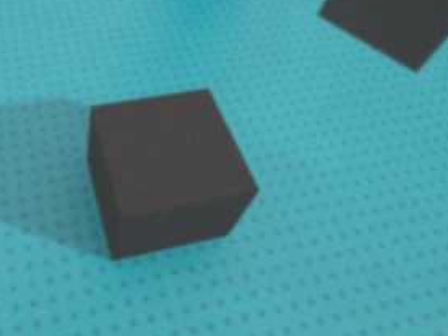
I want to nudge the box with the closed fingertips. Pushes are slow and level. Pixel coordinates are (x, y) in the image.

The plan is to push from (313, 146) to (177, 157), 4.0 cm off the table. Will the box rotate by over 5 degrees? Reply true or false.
false
